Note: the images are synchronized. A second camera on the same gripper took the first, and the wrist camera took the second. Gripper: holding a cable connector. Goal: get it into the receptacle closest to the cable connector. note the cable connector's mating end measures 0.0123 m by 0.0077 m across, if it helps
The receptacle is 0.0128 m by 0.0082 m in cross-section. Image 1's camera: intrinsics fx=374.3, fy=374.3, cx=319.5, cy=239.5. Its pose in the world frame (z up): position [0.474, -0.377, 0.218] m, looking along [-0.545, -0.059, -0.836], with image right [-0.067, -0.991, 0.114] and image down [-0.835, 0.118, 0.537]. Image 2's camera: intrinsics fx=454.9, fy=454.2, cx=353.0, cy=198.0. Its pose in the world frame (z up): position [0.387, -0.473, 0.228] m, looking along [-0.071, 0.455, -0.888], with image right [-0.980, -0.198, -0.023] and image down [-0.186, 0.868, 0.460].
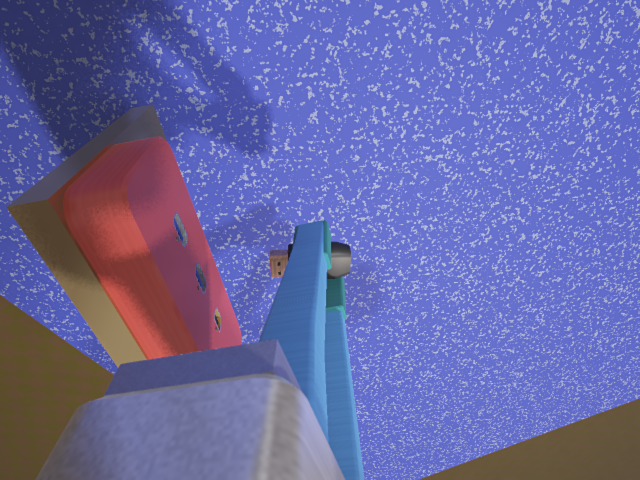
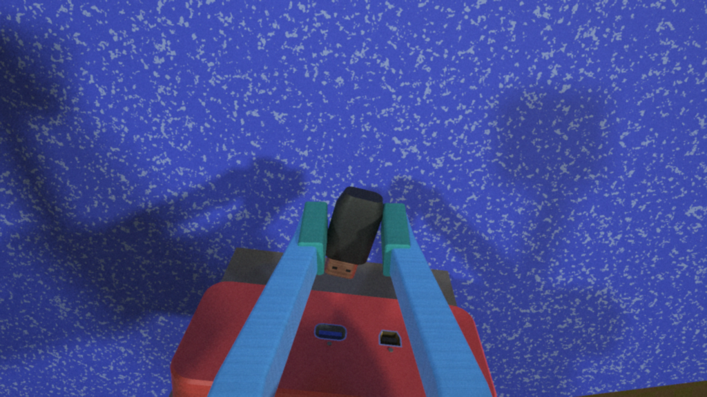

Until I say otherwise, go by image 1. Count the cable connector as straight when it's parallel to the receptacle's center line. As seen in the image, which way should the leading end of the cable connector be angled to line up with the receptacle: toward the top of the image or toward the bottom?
bottom

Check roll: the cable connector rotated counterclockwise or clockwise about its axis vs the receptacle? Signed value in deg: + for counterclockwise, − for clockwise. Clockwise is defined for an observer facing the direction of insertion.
2

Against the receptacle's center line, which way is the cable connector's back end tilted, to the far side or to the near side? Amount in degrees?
5 degrees to the far side

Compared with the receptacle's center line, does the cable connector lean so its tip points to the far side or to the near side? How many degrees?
5 degrees to the near side

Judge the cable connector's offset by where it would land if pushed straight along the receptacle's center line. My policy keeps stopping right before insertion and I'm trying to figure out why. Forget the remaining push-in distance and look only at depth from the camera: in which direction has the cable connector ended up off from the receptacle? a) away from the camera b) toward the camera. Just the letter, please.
a

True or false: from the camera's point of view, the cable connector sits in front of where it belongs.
False

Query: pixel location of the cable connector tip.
[270, 263]

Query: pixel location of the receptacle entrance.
[200, 278]

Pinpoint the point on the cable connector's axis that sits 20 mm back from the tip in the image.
[314, 261]

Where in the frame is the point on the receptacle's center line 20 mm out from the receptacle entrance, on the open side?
[244, 269]

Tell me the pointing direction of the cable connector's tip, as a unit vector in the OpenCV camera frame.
[-0.99, 0.05, -0.09]

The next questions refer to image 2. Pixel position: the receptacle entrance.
[330, 331]

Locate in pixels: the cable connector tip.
[339, 271]

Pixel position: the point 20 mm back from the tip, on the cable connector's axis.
[352, 230]

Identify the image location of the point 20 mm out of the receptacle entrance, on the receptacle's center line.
[335, 295]

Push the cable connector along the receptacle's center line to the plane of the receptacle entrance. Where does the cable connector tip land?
[331, 330]

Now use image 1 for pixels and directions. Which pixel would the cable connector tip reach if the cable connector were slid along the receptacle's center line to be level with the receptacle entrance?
[201, 277]

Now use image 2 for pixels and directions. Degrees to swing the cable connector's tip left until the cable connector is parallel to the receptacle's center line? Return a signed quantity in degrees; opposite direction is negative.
-9
